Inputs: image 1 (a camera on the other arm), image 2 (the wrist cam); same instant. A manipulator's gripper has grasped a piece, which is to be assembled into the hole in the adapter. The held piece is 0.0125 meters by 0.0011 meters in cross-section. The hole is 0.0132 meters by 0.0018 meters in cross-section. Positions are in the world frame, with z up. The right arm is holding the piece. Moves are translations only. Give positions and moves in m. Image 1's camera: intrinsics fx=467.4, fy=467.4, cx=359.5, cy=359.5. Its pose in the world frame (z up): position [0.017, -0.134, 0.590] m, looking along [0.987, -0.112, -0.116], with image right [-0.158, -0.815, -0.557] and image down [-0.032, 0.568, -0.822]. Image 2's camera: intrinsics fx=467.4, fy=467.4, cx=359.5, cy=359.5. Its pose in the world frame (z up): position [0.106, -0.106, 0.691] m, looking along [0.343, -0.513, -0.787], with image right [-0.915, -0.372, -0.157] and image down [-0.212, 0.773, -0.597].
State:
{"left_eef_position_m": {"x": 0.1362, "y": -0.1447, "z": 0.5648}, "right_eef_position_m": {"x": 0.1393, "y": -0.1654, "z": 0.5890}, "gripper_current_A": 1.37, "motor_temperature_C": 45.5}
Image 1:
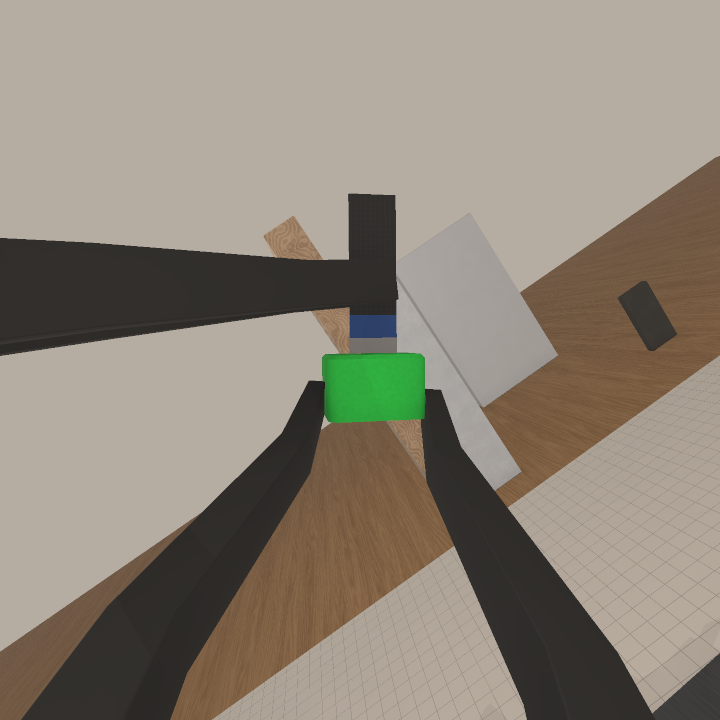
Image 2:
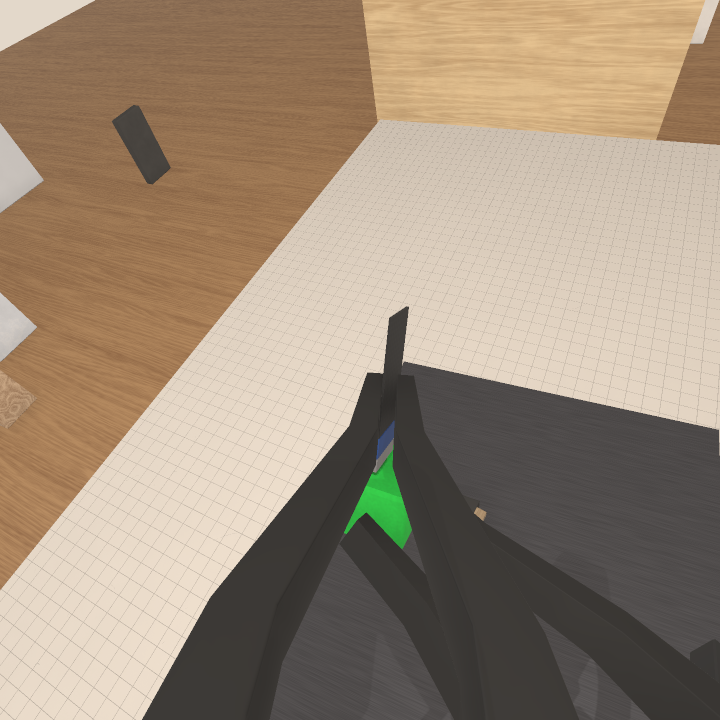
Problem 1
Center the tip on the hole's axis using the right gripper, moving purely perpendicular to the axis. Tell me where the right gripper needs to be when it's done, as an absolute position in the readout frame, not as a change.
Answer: {"x": 0.1393, "y": -0.1653, "z": 0.5890}

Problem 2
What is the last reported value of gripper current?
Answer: 1.37 A

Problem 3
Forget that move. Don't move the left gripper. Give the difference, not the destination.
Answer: {"x": 0.0000, "y": 0.0000, "z": 0.0000}
